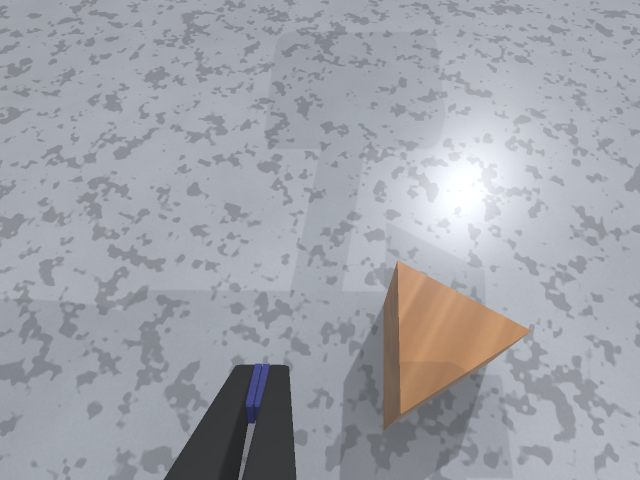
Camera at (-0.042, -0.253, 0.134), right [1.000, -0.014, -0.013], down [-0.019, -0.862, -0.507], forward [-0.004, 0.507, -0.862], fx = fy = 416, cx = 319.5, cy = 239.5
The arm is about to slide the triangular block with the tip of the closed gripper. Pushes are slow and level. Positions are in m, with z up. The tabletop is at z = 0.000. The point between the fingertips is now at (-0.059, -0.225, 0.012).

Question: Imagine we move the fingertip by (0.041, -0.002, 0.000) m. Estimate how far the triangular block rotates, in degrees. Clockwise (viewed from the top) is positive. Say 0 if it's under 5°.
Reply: -34

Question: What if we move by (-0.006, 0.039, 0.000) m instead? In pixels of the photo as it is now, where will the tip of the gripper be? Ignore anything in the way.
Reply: (252, 253)
